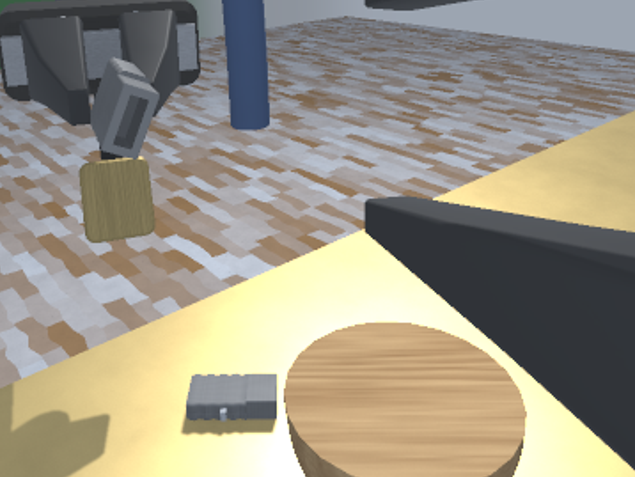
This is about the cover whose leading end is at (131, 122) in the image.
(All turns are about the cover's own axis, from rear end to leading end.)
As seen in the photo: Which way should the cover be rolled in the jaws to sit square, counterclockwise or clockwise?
counterclockwise
